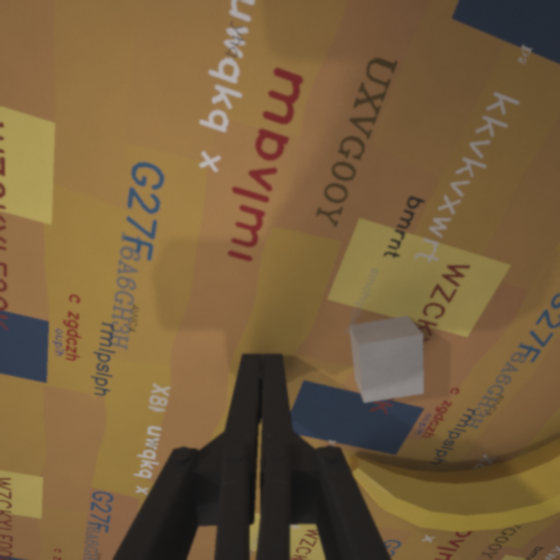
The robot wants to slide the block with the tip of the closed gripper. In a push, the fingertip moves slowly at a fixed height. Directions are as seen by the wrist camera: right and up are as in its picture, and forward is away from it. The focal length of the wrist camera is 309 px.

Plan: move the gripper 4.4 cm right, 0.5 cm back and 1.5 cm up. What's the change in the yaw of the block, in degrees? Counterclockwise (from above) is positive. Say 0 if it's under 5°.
-11

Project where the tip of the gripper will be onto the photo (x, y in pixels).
[361, 344]

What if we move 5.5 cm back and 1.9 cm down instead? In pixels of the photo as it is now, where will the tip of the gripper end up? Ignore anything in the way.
[250, 503]

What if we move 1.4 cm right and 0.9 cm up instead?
[292, 355]
